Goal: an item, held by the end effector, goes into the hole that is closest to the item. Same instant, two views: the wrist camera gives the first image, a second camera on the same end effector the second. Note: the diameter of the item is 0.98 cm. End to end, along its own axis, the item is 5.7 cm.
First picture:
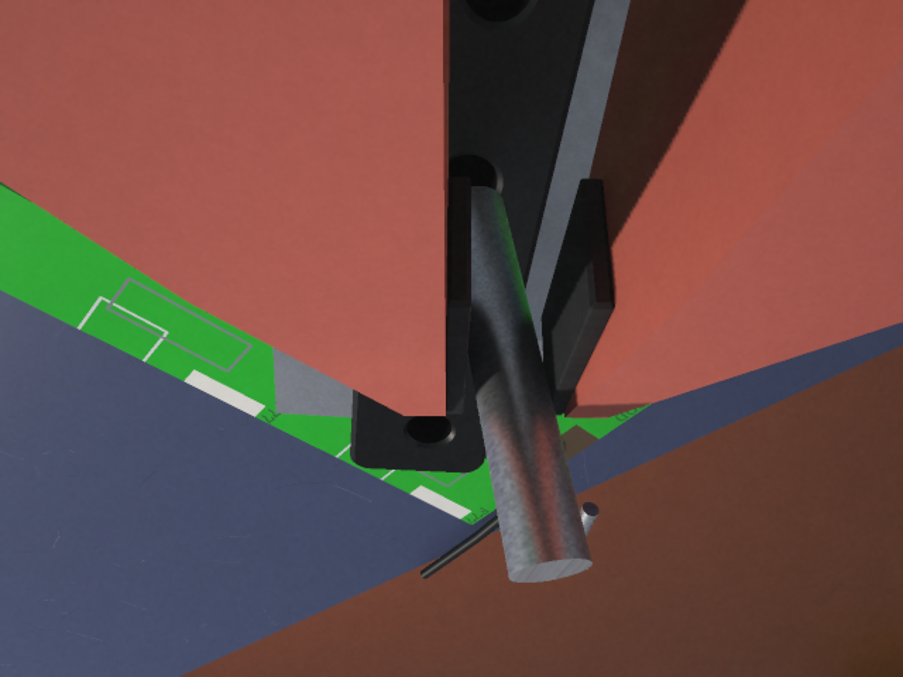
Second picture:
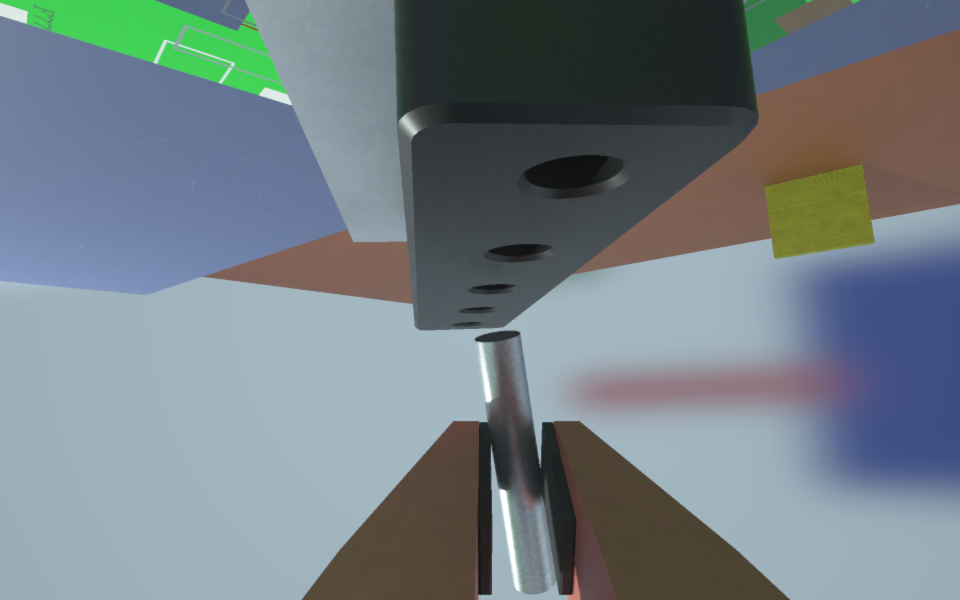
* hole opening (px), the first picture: (468, 184)
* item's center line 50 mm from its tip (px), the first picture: (538, 515)
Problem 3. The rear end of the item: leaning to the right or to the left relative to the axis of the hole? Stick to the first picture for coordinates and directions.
right
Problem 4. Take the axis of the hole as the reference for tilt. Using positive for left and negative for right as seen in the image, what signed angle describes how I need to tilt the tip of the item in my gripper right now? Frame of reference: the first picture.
-3.8°
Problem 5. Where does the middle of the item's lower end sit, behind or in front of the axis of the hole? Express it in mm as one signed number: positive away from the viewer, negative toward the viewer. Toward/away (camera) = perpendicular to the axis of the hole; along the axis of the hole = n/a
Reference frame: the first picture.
-1.3
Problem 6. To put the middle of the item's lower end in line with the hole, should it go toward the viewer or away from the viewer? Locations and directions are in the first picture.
away
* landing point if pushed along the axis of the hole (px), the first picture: (468, 177)
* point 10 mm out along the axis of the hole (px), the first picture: (471, 214)
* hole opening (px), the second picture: (494, 289)
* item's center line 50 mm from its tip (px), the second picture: (530, 552)
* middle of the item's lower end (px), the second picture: (497, 336)
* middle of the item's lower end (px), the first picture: (472, 208)
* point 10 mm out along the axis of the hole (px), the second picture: (496, 335)
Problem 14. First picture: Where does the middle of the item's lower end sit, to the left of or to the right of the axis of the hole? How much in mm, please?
right, 0.3 mm
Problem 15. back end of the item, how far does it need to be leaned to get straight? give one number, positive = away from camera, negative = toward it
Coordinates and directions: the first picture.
-18.1°
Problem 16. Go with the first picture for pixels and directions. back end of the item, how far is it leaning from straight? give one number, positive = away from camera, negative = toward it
+18.1°
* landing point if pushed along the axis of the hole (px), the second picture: (494, 288)
